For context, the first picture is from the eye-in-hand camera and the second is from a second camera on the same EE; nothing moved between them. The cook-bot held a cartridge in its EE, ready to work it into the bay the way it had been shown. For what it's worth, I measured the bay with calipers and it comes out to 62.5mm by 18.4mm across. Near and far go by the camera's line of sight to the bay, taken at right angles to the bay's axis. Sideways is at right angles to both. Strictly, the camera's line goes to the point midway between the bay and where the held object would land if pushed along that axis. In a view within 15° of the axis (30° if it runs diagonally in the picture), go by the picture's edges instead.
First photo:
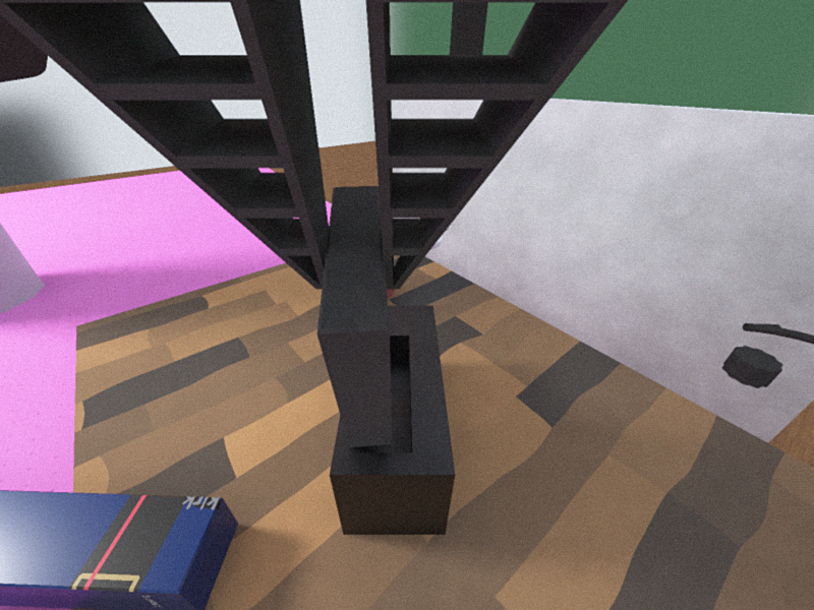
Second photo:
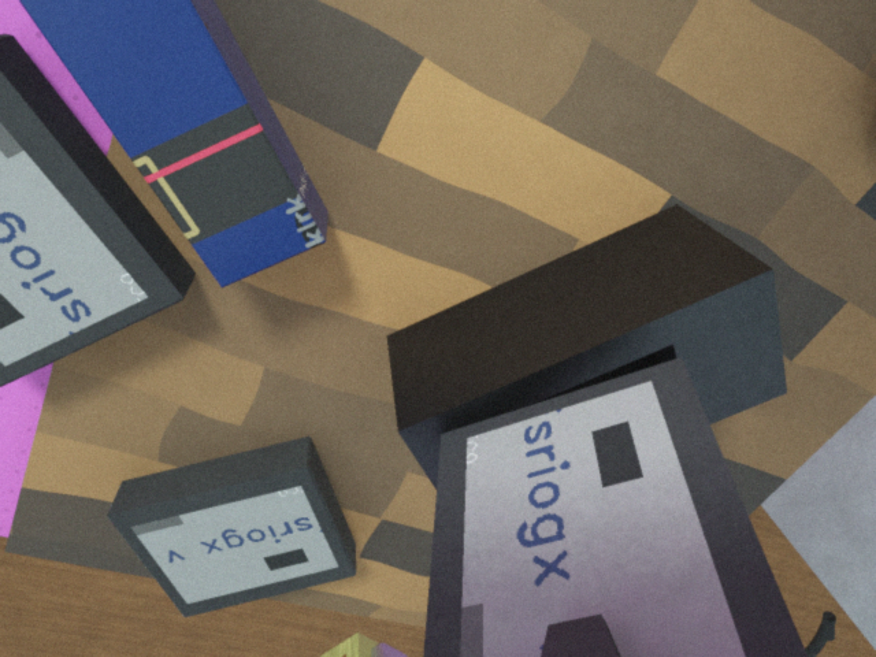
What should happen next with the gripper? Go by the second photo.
Swing the cartridge's tail end 13 deg to the right, pivoting on its leading end. Twist it 5 deg clockwise, as seen from its tail end. Shift the cartridge 7.7 mm away from the viewer. Then slide it straight in.

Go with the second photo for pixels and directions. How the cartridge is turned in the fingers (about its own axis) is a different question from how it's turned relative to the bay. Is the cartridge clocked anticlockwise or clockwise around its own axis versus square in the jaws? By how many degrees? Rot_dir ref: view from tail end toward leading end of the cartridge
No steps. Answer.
Anticlockwise, 5 deg
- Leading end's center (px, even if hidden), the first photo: [369, 373]
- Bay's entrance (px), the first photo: [388, 383]
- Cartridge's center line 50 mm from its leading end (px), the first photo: [360, 287]
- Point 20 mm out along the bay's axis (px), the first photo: [387, 348]
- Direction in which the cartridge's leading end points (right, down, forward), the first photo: [-0.01, 0.67, 0.74]
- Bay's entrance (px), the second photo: [564, 419]
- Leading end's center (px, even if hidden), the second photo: [563, 416]
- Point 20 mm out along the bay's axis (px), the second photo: [593, 476]
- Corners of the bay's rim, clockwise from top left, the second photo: [440, 443], [673, 343], [686, 396], [467, 487]
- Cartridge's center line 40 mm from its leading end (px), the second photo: [587, 572]
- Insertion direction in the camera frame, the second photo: [-0.14, -0.52, 0.84]
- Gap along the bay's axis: 6.6 mm
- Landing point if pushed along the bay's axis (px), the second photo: [555, 399]
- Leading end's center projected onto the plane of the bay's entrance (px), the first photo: [370, 384]

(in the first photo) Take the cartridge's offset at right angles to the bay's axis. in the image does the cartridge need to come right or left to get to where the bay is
right

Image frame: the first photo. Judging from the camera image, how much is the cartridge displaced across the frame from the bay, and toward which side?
7.7 mm toward the left
